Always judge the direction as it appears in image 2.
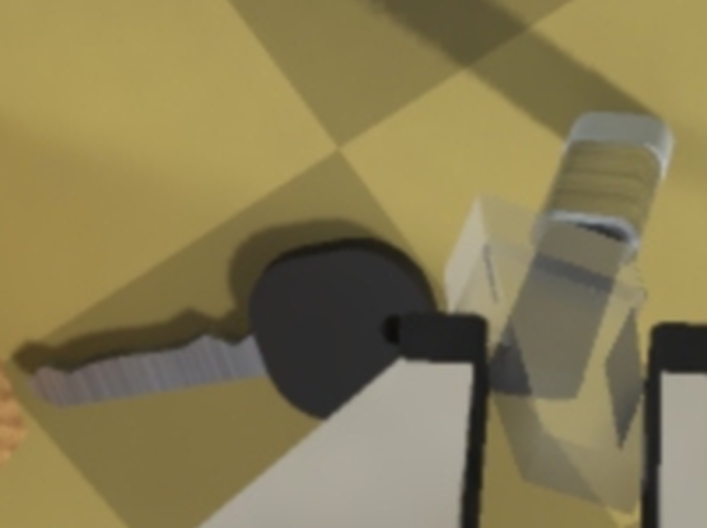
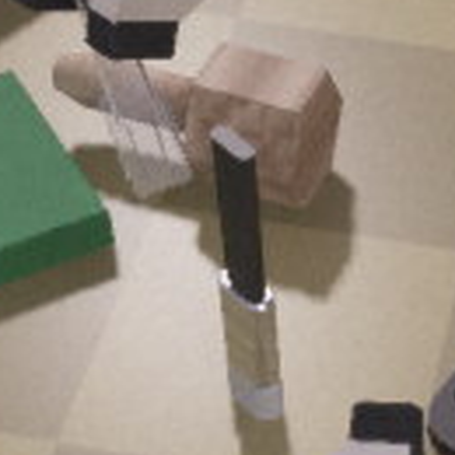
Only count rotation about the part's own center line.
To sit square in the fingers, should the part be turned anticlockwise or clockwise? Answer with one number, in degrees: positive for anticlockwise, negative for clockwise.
21.7
